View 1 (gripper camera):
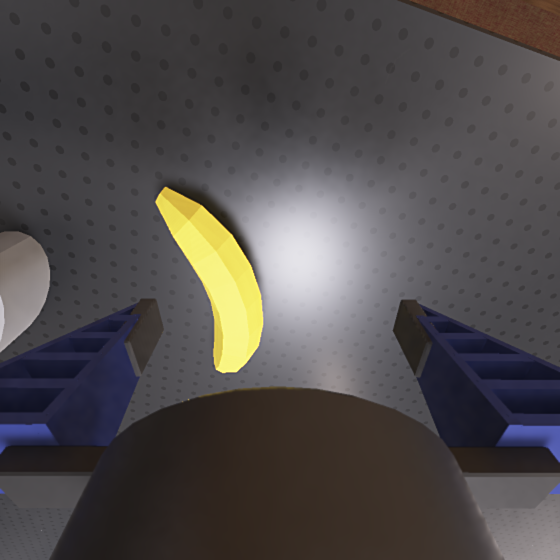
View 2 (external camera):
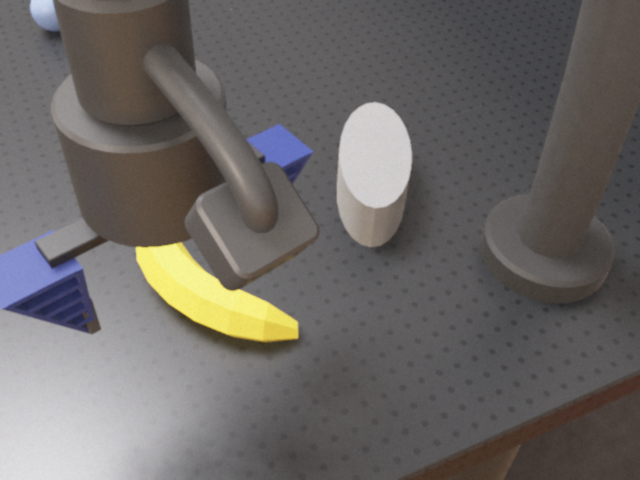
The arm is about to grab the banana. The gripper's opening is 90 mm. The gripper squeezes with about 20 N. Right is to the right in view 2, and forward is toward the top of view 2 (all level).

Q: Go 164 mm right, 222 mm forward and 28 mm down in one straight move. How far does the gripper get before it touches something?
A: All the way
